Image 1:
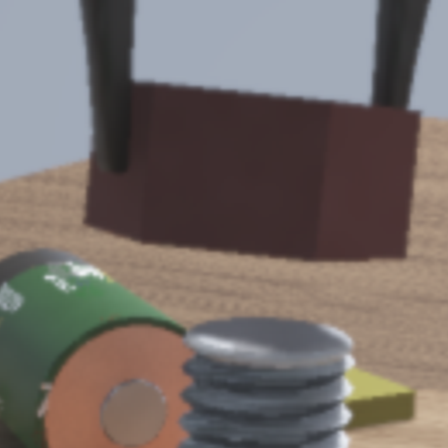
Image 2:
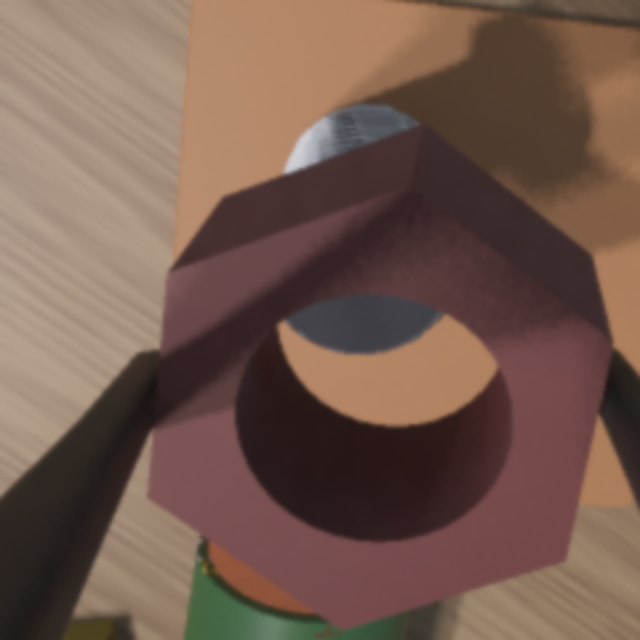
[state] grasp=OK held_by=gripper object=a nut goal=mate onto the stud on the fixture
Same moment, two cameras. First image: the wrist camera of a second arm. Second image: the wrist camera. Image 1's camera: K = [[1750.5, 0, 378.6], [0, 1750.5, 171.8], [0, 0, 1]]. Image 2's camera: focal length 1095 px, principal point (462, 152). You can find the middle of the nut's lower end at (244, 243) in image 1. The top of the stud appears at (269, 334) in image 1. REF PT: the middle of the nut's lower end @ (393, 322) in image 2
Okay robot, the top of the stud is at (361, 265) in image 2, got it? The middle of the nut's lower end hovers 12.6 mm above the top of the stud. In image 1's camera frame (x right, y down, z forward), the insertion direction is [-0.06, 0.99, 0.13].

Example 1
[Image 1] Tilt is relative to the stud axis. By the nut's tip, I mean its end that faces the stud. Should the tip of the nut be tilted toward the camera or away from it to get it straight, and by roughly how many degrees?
Away from the camera, 5.7°
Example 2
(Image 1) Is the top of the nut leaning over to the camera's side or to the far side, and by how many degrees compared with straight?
To the far side, 5.7 degrees.
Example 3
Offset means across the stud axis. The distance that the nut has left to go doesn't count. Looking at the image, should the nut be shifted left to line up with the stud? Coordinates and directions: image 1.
No
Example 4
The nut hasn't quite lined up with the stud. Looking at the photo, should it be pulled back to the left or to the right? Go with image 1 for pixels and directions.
It should be pulled back to the right.
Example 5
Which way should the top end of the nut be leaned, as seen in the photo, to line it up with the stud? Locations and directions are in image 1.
Left
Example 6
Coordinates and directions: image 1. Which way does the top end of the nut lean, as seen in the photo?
Right
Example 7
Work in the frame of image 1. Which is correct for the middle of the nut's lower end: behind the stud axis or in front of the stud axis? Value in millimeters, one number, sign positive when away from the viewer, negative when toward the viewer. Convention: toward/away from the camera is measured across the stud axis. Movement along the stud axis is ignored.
0
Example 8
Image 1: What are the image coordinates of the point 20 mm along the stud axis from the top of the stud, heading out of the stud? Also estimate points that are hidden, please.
(277, 190)
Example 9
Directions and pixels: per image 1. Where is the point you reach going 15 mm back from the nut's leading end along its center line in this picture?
(255, 133)
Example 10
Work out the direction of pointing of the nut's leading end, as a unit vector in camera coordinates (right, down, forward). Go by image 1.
[-0.10, 0.99, 0.03]
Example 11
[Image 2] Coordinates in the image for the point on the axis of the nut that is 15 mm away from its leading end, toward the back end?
(379, 392)
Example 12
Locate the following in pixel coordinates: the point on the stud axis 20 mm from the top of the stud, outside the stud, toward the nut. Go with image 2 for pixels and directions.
(357, 332)
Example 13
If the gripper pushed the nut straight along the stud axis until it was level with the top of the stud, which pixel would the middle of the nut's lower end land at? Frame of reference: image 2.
(392, 281)
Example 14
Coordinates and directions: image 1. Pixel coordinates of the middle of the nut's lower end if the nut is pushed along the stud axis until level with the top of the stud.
(239, 333)
